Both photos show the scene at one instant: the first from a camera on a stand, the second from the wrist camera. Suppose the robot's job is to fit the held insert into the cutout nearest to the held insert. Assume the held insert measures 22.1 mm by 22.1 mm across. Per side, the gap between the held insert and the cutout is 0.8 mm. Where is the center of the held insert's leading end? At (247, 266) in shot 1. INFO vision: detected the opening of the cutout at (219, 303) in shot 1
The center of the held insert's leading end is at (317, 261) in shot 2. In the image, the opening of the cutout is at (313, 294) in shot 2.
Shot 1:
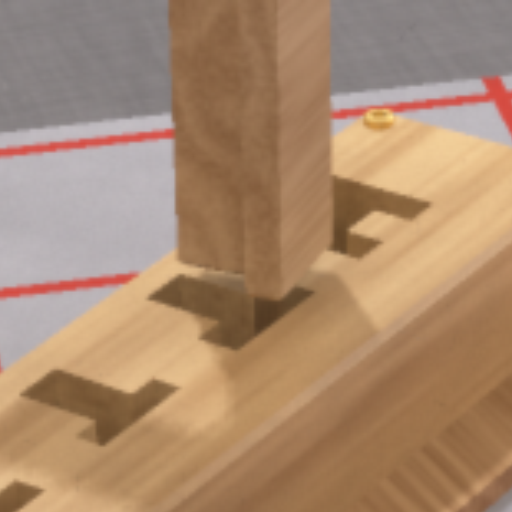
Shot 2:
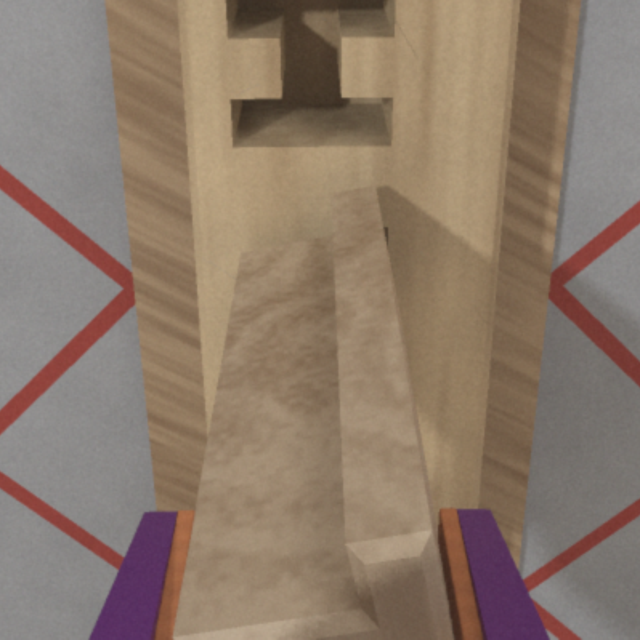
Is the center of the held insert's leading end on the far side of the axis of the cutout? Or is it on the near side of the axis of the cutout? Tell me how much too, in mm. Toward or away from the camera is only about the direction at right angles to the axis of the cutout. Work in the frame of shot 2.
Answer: near side, 7.7 mm
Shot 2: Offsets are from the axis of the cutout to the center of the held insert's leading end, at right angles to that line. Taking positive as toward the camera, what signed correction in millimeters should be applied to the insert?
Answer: -7.7 mm
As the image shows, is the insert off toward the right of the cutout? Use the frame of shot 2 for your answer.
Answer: Yes
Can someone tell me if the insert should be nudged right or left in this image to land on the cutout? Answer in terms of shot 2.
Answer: It should be nudged left.
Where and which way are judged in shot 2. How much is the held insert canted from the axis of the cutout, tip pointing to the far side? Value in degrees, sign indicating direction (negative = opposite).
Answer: 1
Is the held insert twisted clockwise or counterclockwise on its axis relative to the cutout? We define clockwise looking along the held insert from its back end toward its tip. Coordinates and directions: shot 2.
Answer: counterclockwise
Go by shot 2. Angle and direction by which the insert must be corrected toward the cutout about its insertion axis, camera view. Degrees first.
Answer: 11° clockwise
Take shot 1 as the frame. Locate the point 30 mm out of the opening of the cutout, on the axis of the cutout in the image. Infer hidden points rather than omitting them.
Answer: (213, 142)
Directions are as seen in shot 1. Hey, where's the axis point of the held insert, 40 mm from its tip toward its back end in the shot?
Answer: (242, 47)
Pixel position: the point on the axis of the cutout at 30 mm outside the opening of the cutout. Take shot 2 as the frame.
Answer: (314, 399)
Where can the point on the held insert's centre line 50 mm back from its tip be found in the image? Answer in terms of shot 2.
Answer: (317, 456)
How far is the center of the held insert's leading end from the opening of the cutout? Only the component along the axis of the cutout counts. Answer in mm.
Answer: 3.7 mm
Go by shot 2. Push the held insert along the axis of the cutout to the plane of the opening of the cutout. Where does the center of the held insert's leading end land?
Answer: (317, 251)
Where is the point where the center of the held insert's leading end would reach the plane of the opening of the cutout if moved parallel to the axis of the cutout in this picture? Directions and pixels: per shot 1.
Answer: (248, 285)
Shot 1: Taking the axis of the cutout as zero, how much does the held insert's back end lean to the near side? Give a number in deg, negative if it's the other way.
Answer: -1
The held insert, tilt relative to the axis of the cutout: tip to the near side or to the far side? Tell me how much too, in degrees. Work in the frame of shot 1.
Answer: near side, 1°
